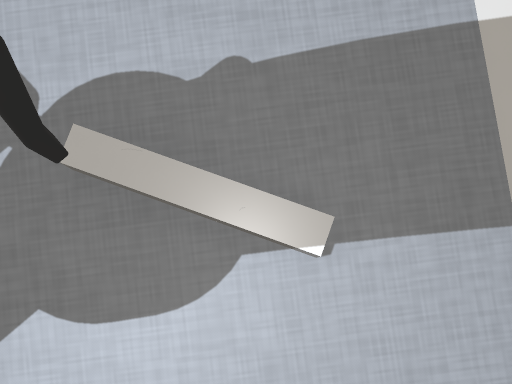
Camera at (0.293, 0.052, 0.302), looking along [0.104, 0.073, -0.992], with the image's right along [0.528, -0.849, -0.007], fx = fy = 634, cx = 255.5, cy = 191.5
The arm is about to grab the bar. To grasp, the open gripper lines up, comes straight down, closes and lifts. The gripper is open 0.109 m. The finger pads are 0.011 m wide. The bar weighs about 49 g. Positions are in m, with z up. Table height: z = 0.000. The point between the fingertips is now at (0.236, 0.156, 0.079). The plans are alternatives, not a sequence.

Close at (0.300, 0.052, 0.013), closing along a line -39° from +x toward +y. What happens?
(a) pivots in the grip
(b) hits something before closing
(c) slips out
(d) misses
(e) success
c

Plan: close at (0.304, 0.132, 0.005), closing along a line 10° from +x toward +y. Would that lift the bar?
Yes

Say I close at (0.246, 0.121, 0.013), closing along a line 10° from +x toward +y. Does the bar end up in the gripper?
No

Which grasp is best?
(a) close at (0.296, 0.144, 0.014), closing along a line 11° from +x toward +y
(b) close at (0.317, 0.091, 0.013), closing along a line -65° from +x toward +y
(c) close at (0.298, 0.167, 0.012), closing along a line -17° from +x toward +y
(a)
